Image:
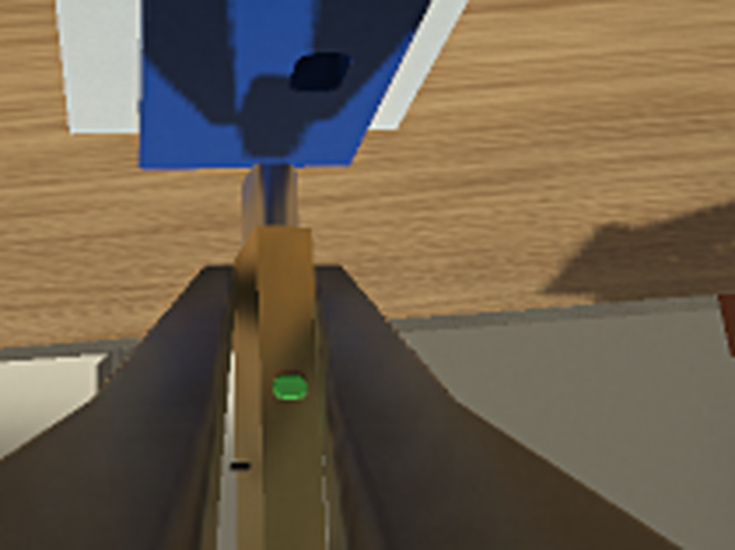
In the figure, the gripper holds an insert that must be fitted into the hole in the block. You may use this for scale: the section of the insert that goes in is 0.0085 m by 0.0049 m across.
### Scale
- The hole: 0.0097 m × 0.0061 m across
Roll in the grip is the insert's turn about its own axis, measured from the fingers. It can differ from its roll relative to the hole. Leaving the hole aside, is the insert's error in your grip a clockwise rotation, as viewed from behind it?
Yes

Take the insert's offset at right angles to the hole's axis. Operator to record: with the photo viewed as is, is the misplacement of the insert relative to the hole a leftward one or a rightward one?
Leftward

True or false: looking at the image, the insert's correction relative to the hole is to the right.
True

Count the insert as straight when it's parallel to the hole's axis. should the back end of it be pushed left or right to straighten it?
right

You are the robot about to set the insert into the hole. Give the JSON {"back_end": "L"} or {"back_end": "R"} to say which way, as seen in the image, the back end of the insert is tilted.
{"back_end": "L"}

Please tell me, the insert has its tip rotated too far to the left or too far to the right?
Too far to the right.
